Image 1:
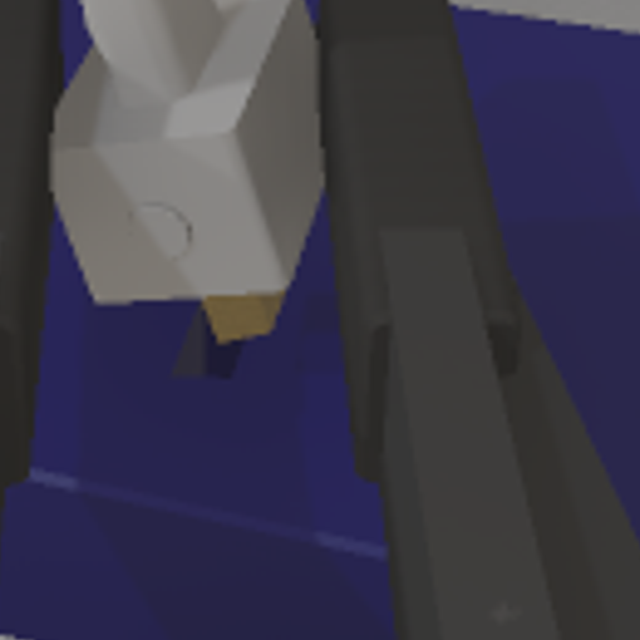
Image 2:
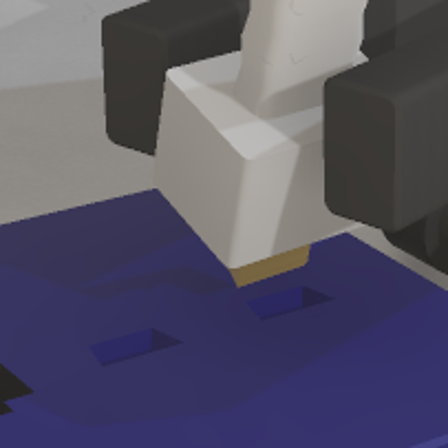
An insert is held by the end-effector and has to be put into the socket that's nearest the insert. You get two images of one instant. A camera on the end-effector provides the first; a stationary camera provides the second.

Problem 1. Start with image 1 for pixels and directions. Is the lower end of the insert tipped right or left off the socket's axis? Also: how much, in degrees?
right, 16 degrees
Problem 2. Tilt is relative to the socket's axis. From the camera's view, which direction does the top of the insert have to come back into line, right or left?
Right
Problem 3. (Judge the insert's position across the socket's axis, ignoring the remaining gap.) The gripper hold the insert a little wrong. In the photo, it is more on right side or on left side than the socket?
Right side
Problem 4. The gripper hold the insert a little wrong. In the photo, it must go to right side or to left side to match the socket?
Left side
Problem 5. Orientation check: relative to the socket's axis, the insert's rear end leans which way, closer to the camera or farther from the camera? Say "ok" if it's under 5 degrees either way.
farther
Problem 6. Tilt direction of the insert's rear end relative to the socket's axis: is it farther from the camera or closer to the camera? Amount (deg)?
farther, 8 degrees
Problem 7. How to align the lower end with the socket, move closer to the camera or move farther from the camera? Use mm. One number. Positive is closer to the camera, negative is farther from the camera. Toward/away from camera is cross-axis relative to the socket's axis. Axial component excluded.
0.3
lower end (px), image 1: (257, 305)
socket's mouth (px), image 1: (215, 338)
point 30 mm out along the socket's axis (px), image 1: (211, 29)
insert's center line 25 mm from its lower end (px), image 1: (161, 34)
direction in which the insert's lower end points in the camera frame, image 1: [0.29, 0.88, 0.37]
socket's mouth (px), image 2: (286, 301)
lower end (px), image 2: (261, 264)
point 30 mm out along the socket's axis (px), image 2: (291, 26)
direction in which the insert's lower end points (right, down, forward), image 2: [-0.18, 0.78, 0.60]
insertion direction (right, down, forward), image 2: [-0.04, 0.93, 0.36]
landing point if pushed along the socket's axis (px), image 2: (260, 293)
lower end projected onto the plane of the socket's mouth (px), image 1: (257, 335)
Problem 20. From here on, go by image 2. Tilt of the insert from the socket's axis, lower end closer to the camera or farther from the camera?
farther
